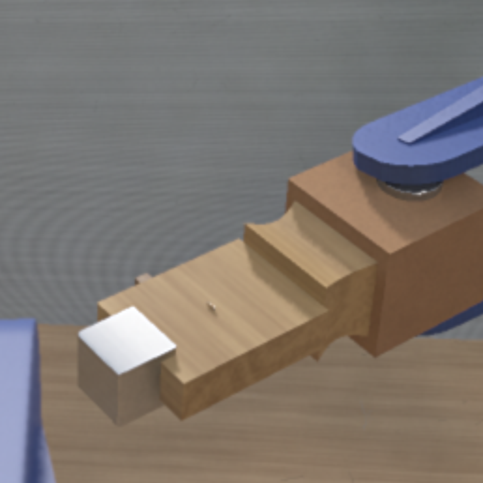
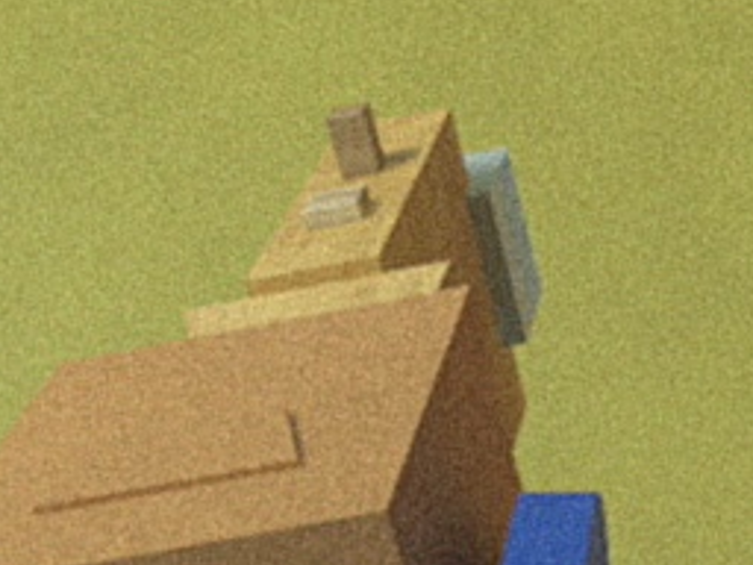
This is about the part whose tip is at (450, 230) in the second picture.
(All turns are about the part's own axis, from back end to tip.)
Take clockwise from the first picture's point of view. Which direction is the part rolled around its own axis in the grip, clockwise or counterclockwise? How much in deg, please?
clockwise, 11°

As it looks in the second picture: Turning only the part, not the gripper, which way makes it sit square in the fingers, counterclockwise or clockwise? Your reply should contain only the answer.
clockwise

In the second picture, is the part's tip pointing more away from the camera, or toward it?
away

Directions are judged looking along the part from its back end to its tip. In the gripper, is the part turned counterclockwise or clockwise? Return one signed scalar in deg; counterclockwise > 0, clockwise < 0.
11
